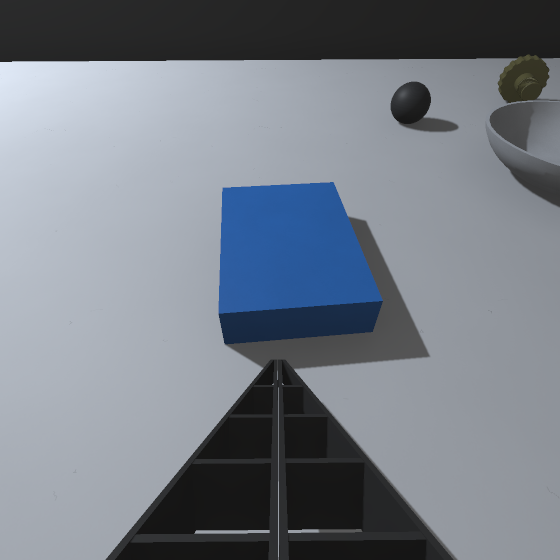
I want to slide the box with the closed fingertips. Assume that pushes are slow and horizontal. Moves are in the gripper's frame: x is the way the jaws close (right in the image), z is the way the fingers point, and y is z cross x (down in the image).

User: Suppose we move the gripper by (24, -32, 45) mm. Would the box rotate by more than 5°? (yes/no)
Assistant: yes

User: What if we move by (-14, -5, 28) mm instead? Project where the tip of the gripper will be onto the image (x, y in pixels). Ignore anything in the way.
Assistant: (249, 337)

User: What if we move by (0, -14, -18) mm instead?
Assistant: (277, 356)

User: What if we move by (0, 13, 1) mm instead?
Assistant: (278, 397)
